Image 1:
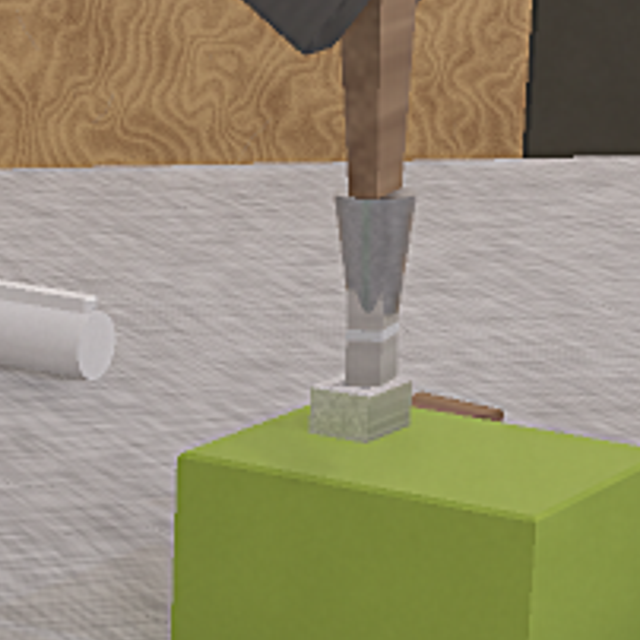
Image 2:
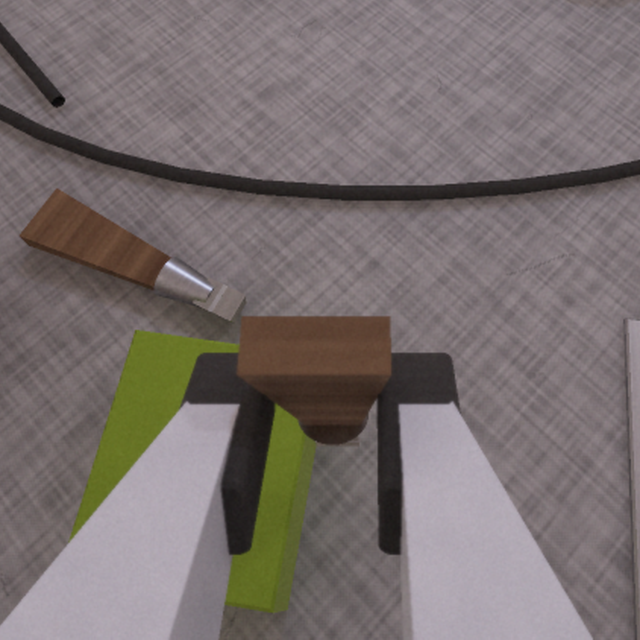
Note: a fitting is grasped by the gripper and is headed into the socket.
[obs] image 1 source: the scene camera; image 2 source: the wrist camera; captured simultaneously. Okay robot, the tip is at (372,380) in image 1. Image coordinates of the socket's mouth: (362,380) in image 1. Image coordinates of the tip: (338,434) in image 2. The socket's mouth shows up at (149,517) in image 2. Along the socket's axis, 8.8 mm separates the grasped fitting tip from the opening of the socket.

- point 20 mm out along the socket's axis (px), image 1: (370,228)
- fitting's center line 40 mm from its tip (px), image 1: (377,40)
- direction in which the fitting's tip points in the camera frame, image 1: [-0.03, 0.96, 0.29]
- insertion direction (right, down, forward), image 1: [-0.07, 0.95, 0.30]
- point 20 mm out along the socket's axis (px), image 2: (116,505)
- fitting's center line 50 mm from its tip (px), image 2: (322,373)
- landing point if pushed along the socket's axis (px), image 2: (340,443)
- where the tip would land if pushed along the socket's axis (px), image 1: (369,452)

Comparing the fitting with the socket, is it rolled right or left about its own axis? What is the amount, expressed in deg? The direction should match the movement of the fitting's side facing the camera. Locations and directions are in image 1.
right, 8.3°

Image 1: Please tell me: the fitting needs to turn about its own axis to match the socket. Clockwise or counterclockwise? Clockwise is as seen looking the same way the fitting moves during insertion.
clockwise

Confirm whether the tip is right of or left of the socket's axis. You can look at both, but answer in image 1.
right

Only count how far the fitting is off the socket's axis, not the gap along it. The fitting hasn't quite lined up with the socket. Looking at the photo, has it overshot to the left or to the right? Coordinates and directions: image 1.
It has overshot to the right.

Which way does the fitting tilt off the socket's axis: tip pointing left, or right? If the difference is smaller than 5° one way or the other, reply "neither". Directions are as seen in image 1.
neither

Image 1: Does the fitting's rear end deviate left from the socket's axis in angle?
yes

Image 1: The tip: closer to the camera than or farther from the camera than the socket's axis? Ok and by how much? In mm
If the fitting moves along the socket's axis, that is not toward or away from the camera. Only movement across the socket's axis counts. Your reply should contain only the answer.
closer, 38 mm

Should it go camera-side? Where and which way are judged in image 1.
No.

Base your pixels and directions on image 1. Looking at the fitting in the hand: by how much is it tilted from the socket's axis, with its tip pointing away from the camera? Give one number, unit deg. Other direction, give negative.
-0.6

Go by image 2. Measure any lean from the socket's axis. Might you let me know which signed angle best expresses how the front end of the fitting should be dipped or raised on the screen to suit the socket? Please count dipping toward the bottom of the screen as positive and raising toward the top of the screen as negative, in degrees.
+2.2°
